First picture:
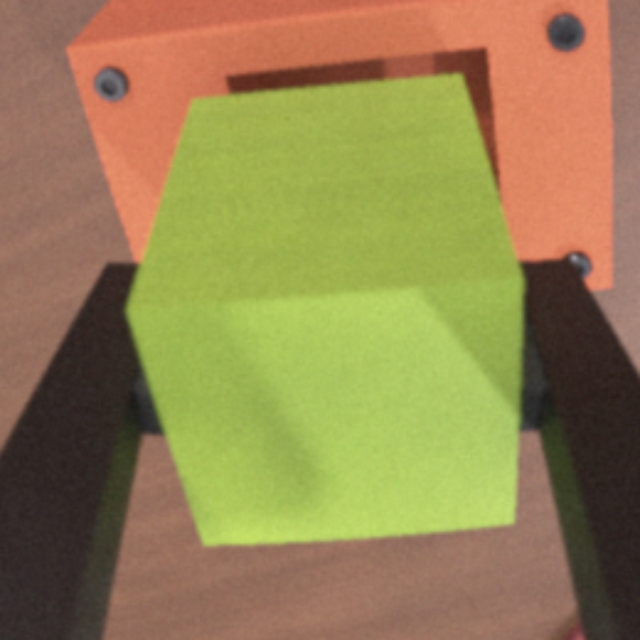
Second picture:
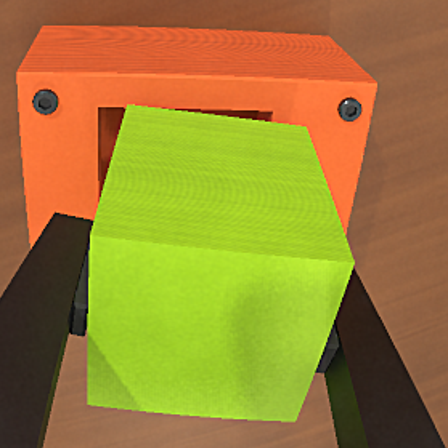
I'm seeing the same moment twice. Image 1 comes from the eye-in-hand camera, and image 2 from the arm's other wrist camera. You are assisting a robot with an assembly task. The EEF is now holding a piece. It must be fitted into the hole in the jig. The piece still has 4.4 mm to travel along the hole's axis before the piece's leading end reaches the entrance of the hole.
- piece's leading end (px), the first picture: (339,201)
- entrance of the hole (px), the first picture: (373,175)
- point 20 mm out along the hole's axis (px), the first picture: (362,264)
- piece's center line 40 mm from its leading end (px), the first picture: (341,421)
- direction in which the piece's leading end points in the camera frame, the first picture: [-0.01, -0.47, 0.88]
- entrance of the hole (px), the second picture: (181,185)
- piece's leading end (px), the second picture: (205,192)
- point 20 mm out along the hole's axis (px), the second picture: (190,242)
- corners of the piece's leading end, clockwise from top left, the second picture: (127,104), (306,126), (272,266), (116,250)
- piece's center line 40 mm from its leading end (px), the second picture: (207,336)
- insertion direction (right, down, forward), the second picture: [-0.12, -0.47, 0.87]
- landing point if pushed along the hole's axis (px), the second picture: (203,181)
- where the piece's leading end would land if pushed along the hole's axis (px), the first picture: (342,183)
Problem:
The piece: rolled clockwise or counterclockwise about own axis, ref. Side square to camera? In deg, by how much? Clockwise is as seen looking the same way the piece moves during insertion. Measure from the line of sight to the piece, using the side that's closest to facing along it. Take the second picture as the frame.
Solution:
clockwise, 8°
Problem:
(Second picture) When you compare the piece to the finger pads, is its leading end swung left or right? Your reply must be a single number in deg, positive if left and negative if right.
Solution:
0
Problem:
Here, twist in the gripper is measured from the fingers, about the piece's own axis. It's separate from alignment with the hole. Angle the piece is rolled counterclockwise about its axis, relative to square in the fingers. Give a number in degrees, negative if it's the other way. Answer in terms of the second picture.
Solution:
5
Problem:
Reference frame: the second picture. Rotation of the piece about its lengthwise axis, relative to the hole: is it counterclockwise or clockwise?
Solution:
clockwise
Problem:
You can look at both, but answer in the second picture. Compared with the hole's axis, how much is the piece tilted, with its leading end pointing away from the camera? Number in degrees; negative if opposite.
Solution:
1
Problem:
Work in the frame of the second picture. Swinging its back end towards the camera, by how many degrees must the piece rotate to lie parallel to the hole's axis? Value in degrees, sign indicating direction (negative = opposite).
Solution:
-1
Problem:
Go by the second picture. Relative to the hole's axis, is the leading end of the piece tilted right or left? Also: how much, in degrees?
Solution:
right, 6°
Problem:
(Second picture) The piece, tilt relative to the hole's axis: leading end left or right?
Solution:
right
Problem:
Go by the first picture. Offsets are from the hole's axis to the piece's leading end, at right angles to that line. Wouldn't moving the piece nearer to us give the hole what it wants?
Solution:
Yes
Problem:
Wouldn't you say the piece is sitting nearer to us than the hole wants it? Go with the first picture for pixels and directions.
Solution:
No
